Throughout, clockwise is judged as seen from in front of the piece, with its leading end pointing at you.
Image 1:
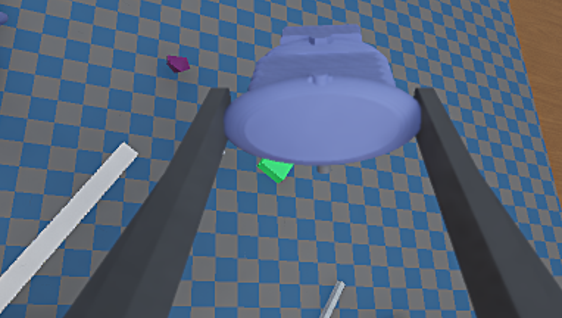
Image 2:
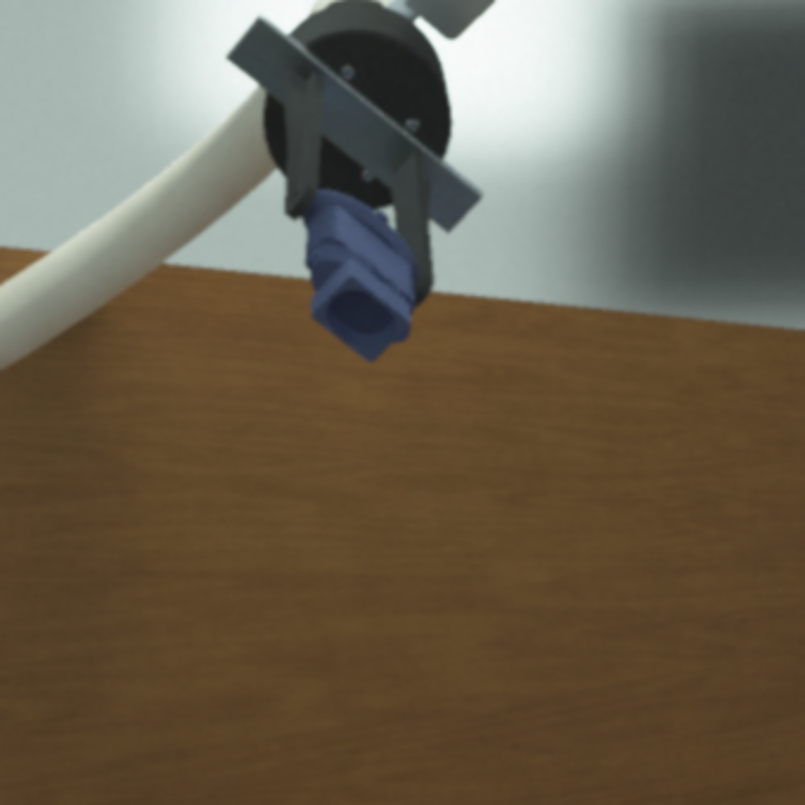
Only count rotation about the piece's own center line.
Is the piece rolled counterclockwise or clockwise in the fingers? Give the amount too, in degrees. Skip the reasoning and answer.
2.1 degrees clockwise
